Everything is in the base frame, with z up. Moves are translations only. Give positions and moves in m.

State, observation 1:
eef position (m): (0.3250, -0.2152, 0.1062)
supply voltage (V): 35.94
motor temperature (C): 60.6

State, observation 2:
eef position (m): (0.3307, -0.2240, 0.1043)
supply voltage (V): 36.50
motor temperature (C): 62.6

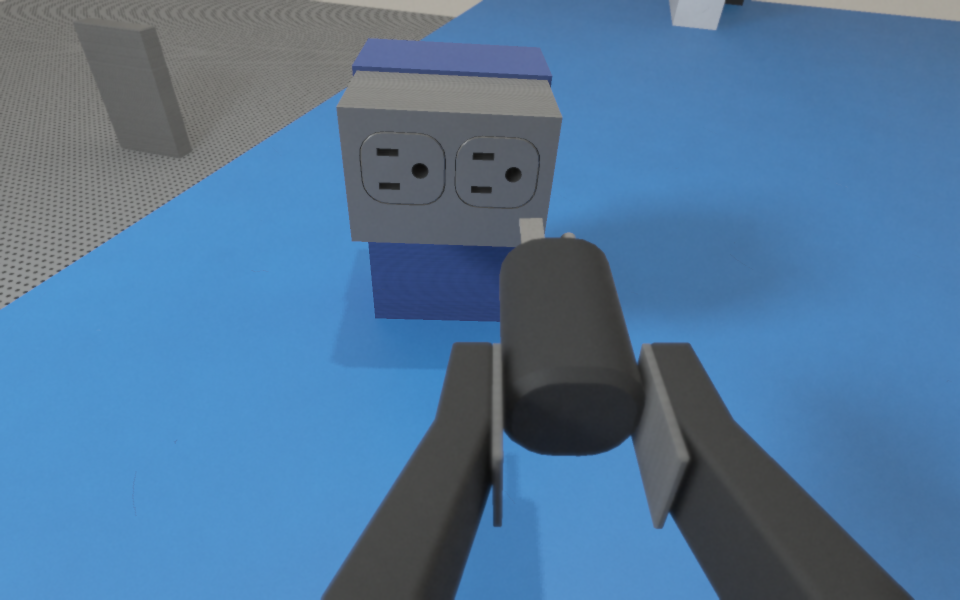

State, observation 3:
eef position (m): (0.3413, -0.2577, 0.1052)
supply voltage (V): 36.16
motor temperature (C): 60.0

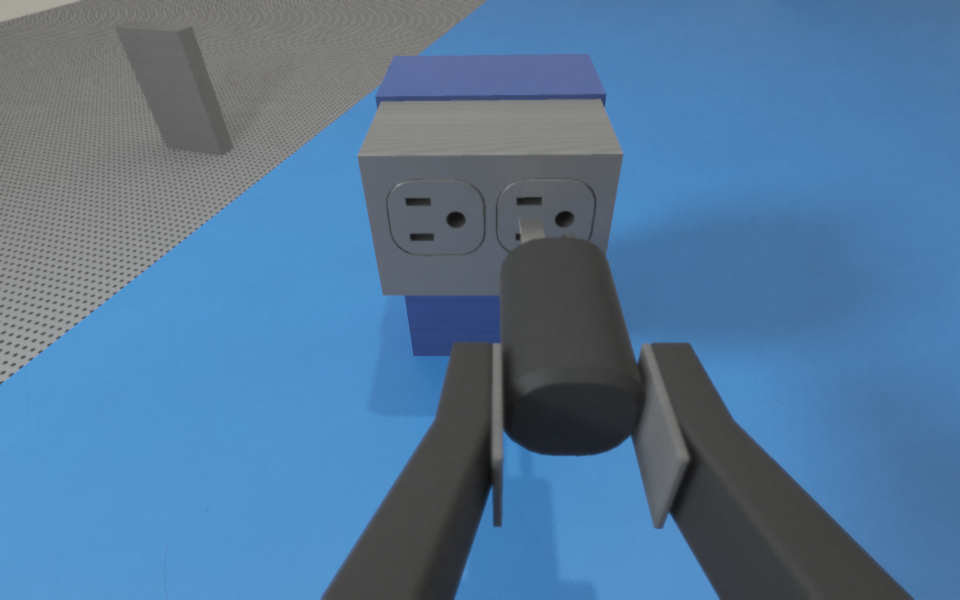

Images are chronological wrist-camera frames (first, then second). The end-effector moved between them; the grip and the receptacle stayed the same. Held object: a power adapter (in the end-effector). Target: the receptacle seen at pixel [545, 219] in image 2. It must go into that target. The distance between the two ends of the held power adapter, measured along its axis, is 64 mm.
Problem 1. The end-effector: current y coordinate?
-0.2577
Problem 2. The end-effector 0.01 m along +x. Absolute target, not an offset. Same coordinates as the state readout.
(0.3513, -0.2577, 0.1052)
